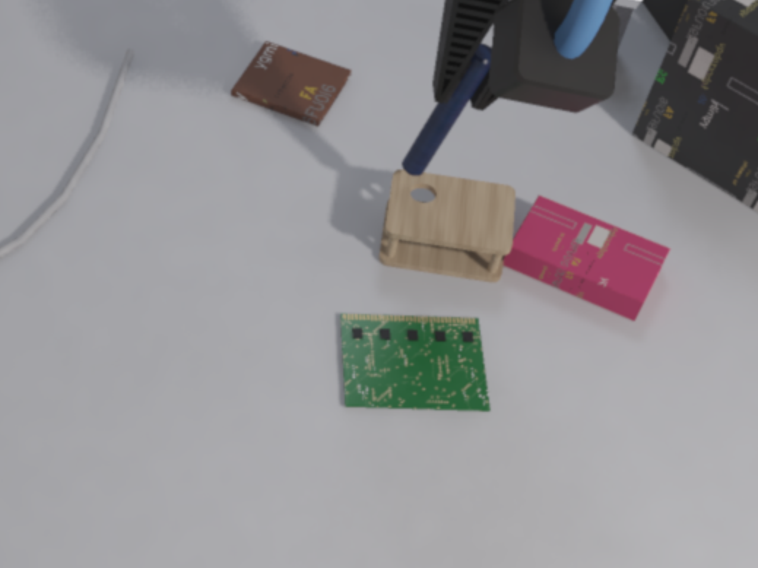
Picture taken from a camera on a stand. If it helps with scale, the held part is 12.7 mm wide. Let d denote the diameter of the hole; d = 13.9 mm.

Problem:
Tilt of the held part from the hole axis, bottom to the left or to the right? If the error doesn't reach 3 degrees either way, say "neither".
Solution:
Left
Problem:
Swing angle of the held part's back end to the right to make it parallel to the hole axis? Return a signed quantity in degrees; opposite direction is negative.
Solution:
-14
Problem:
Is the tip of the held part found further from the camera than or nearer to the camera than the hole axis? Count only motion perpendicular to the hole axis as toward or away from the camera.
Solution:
Further
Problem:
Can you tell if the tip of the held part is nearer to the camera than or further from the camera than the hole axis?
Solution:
Further
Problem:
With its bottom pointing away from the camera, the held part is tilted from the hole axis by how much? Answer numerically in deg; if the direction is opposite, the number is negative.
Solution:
+1
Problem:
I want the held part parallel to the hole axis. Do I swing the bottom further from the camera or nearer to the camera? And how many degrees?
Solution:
Nearer, 1 degree
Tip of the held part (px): (412, 167)
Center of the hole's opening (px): (423, 193)
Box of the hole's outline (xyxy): [409, 183, 436, 202]
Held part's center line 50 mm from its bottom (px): (452, 102)
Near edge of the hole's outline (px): (420, 202)
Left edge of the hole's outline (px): (410, 190)
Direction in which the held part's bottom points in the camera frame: [-0.24, 0.47, 0.85]
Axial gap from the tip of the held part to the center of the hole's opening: 0.0100 m
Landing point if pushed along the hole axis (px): (409, 181)
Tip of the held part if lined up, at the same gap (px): (426, 179)
